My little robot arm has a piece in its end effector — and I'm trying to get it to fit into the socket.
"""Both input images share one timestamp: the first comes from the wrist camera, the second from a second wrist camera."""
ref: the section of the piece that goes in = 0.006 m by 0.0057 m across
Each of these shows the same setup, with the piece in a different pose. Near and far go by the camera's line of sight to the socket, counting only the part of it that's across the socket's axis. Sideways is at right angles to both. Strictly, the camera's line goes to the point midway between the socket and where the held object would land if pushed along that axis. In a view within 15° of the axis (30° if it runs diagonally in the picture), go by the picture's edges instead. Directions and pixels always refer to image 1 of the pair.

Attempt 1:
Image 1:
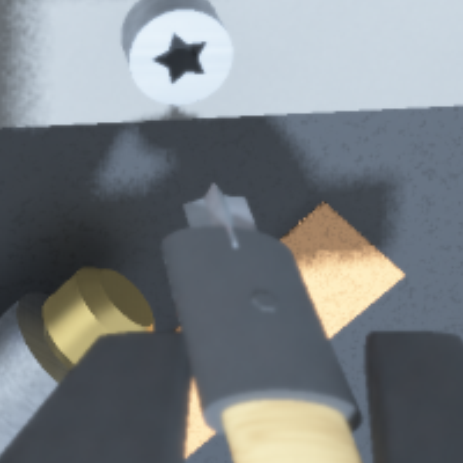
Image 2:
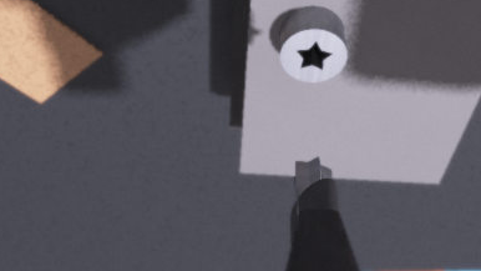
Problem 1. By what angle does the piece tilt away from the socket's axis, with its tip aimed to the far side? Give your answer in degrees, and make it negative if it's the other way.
1
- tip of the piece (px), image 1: x=214, y=208

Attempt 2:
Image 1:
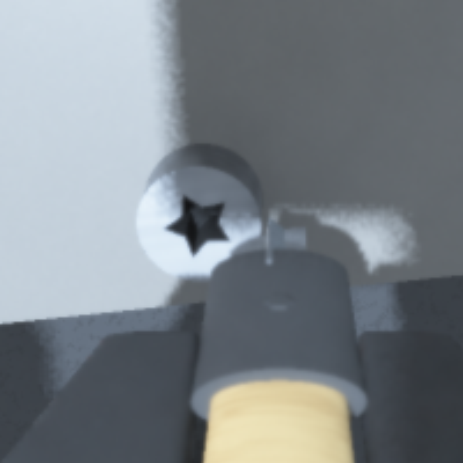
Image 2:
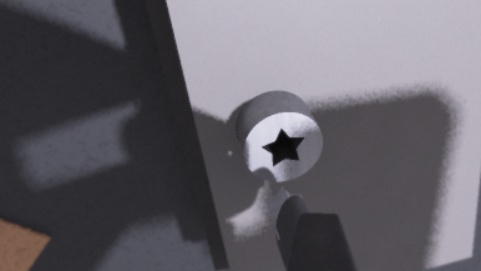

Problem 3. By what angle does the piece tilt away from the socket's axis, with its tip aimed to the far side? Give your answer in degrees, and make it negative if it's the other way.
0
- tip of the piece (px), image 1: x=279, y=243

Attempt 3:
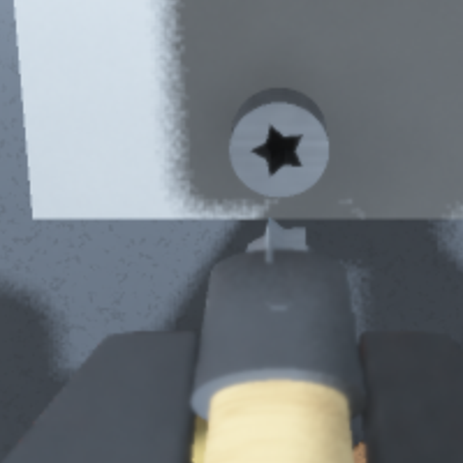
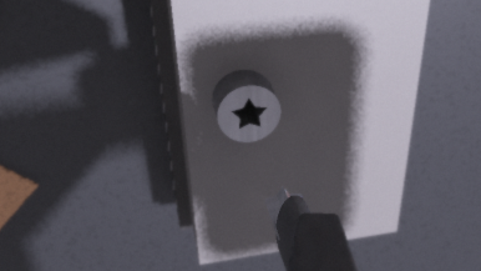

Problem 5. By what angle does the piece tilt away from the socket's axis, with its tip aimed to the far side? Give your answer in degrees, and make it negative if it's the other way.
0
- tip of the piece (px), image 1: x=279, y=243

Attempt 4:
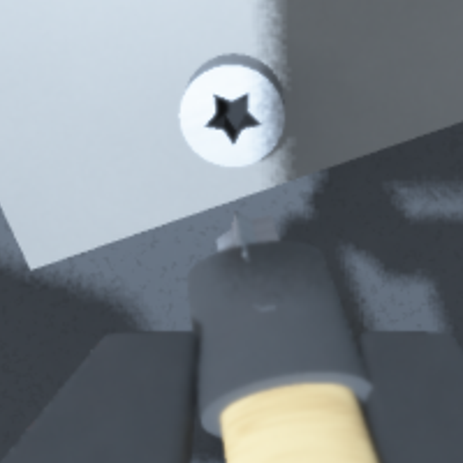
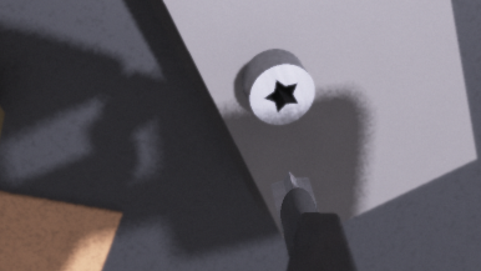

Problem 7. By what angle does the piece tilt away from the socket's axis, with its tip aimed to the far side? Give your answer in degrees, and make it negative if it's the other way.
-4
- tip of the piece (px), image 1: x=247, y=234

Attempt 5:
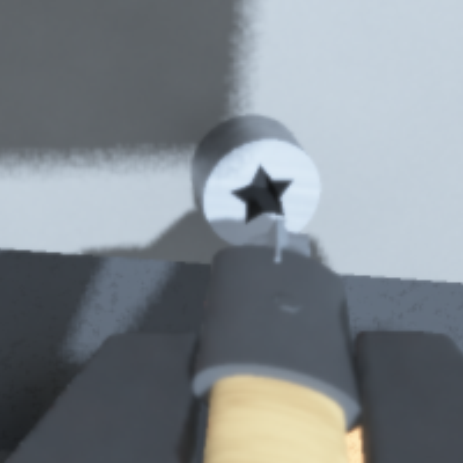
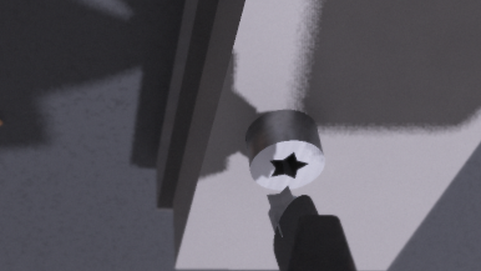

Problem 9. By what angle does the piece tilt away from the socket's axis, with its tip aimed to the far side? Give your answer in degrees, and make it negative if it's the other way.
11
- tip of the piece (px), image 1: x=278, y=243
